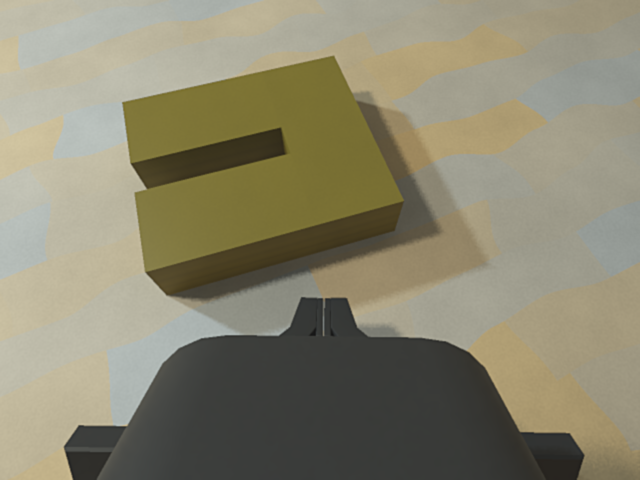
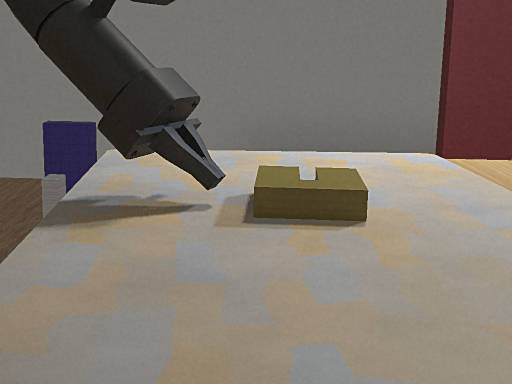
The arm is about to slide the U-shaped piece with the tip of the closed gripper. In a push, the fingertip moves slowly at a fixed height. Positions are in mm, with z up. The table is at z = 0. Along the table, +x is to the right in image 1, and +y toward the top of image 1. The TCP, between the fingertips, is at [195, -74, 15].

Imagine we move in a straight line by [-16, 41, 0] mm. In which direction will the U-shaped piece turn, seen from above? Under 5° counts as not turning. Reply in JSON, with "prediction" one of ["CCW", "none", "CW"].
{"prediction": "none"}
